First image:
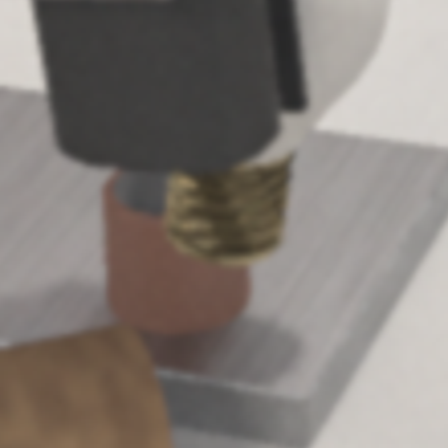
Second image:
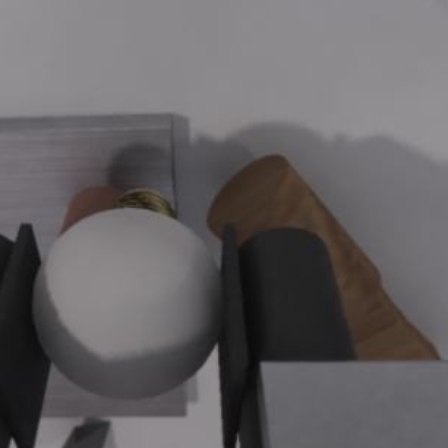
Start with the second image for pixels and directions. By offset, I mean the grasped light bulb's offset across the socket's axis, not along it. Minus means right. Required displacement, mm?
7.0 mm

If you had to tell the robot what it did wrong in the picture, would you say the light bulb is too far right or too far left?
I'd say it's too far right.

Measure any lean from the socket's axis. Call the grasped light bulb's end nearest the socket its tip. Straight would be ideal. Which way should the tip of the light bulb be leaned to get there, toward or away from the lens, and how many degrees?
Toward the lens, 8°

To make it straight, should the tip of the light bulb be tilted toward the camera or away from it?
The tip should be tilted 8° toward the camera.

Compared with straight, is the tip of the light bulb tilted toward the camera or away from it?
The tip is tilted 8° away from the camera.

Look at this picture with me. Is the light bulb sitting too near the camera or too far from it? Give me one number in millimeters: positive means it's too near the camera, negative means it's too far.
+11.0 mm
